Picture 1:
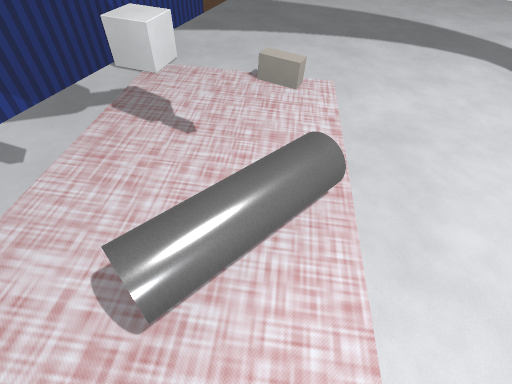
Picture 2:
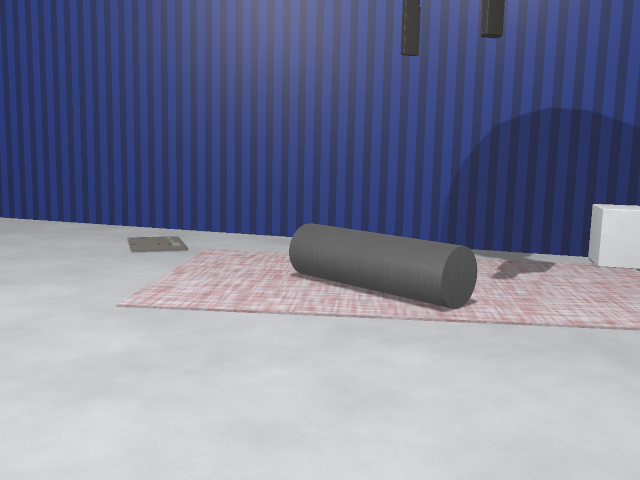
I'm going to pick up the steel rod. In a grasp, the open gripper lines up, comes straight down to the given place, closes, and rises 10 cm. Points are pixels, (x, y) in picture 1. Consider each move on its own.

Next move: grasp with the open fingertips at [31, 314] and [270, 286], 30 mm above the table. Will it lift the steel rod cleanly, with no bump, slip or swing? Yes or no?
No

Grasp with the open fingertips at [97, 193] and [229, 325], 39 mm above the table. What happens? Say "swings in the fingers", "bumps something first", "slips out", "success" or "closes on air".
slips out
